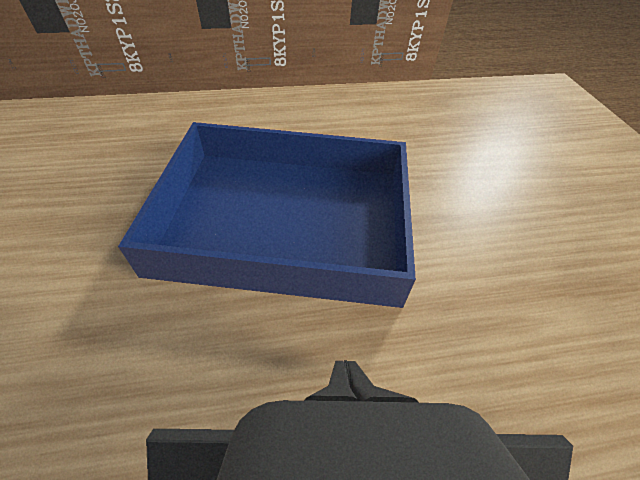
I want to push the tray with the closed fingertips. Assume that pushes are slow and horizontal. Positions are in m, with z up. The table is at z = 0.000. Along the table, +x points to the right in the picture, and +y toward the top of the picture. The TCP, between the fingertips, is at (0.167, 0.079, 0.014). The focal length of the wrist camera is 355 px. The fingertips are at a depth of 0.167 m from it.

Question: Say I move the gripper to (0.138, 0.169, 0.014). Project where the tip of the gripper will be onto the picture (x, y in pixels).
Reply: (292, 227)

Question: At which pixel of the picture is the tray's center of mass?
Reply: (285, 209)

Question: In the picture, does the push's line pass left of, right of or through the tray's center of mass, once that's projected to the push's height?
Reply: Through it

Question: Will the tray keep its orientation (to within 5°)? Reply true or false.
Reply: true
